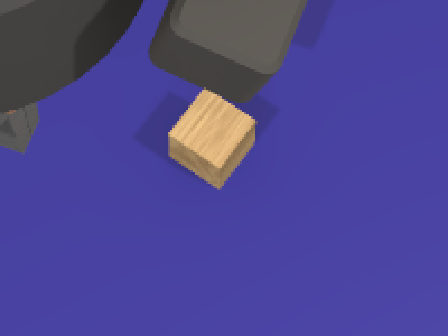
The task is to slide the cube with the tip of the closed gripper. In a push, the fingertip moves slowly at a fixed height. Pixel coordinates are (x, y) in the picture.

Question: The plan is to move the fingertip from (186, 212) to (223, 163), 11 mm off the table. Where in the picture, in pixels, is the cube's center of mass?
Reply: (212, 138)

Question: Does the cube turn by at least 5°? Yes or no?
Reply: Yes
